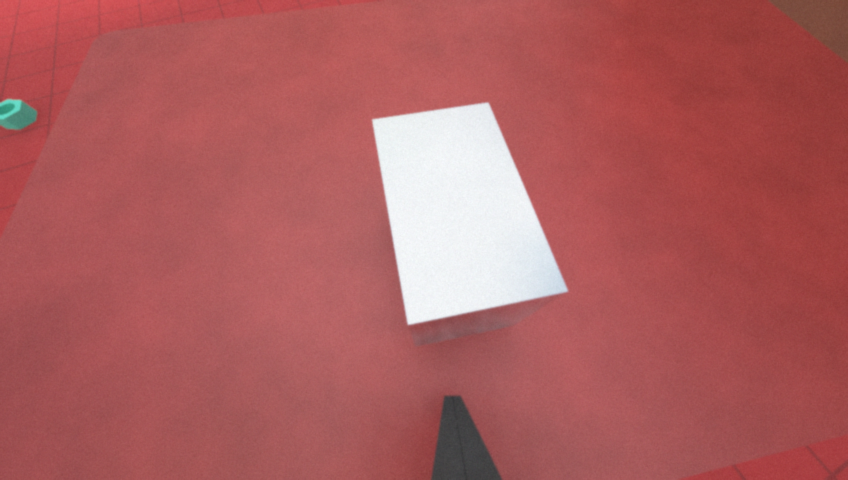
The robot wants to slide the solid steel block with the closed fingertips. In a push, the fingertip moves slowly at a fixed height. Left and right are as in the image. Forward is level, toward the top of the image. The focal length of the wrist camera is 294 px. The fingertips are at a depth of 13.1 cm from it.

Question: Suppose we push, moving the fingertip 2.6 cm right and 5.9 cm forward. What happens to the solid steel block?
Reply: It slides, and turns counterclockwise by about 25° (seen from above).

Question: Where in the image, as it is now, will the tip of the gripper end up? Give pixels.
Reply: (497, 275)

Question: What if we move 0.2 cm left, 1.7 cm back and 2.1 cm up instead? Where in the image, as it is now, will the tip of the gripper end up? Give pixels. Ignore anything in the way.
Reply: (452, 460)

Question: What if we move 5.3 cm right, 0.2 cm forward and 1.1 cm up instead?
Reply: (582, 398)
